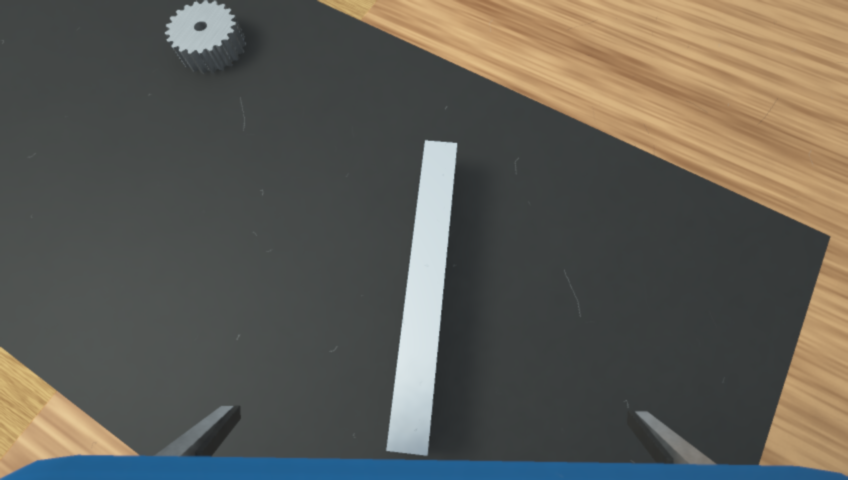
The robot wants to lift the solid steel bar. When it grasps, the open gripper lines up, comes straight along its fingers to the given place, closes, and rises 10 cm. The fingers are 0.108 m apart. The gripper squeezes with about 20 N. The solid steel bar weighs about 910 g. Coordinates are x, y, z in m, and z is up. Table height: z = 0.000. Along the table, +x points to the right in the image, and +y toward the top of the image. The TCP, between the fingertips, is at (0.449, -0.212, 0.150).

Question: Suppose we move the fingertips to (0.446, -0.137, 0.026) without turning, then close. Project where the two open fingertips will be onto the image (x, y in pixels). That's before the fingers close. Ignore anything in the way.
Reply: (335, 281) and (520, 282)

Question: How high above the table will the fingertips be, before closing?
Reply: 0.026 m

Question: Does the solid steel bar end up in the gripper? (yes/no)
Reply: yes
